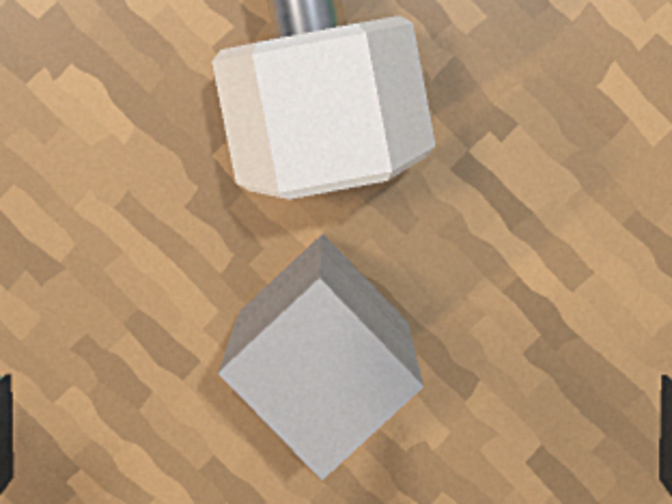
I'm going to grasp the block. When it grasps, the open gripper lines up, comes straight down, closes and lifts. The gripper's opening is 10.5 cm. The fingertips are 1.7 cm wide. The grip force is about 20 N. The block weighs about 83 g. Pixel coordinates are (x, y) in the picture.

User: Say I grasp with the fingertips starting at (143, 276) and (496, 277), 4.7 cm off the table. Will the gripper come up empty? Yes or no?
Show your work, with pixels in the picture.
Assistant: Way in: clear.
The fingers overlap it by 0.3 cm from their tips.
They meet a corner or a slope.
That's too steep for friction to hold.
Answer: Yes
